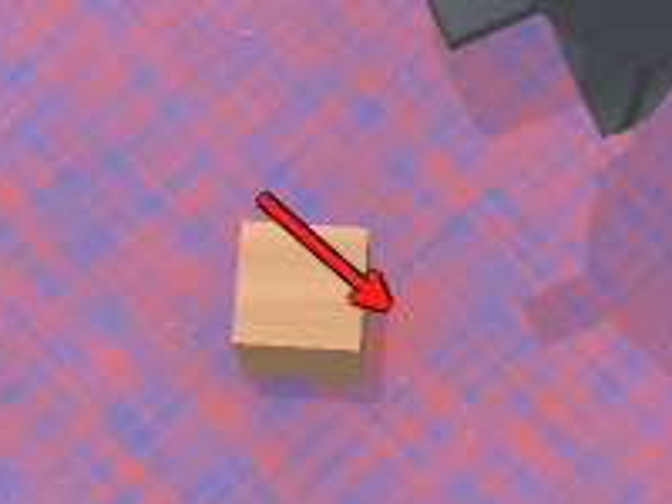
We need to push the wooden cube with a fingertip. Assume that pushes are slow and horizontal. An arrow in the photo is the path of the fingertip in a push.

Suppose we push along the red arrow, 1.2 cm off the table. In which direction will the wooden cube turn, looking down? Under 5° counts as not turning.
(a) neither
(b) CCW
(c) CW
c
